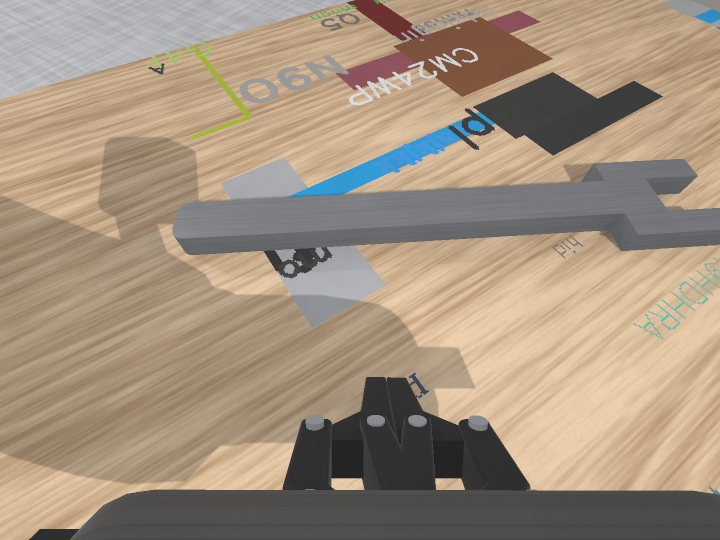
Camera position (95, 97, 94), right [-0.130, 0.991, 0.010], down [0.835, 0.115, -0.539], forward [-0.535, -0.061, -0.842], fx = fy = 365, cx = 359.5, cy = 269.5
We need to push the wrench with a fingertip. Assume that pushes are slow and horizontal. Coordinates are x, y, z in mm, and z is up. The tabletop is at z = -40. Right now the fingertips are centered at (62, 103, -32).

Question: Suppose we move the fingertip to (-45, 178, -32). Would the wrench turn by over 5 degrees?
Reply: Yes.

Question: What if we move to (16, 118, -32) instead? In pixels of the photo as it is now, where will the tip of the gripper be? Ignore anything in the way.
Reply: (432, 280)
